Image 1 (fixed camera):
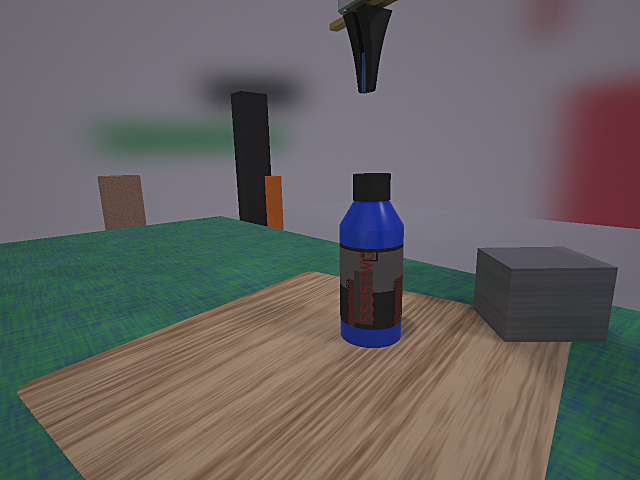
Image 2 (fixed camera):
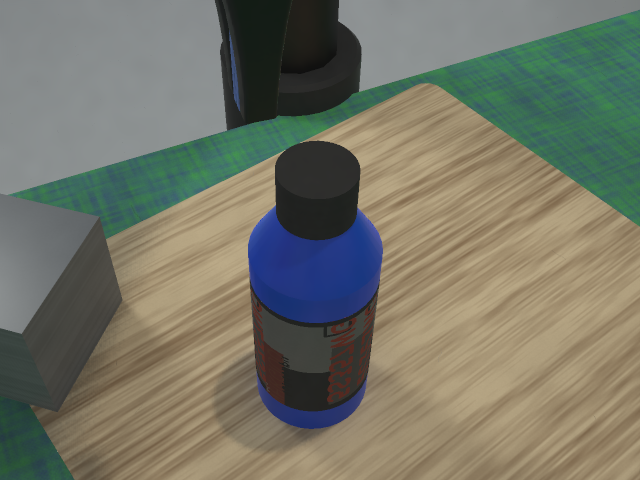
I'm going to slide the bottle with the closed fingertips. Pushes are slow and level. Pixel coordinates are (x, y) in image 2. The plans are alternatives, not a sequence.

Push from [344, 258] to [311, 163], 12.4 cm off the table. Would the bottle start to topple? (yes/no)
yes

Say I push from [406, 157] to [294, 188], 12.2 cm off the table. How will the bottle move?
It starts to tip over.
